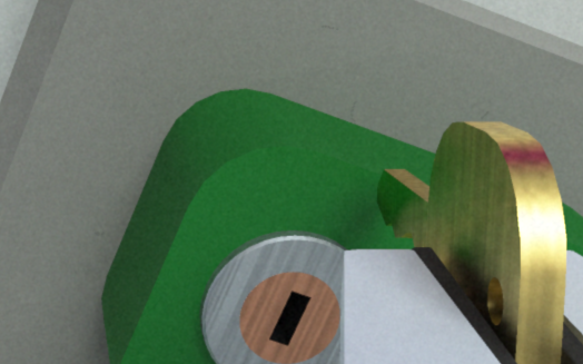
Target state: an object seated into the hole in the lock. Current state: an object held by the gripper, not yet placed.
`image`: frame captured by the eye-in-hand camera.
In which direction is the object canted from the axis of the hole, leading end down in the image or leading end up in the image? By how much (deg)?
Down, 9°

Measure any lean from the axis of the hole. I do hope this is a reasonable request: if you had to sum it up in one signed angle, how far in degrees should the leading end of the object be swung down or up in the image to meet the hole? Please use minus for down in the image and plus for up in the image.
+9°

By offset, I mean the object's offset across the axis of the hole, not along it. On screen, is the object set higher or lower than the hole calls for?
higher

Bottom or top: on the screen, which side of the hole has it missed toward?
top

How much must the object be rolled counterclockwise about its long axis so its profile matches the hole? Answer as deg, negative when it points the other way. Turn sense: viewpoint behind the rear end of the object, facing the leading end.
-21

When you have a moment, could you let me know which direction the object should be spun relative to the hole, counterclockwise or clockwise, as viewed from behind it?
Clockwise

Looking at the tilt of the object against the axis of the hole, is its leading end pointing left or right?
Right

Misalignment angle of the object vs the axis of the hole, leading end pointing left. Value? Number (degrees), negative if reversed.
-4
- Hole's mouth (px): (289, 318)
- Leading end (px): (387, 193)
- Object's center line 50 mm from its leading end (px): (530, 313)
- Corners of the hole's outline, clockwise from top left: (291, 290), (311, 297), (288, 345), (268, 339)
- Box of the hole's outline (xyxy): [268, 290, 311, 345]
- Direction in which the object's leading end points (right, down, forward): [0.04, -0.14, 0.99]
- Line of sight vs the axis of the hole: 29°
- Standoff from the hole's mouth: 1.4 mm
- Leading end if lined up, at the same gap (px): (292, 323)
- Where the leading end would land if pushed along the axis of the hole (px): (384, 189)
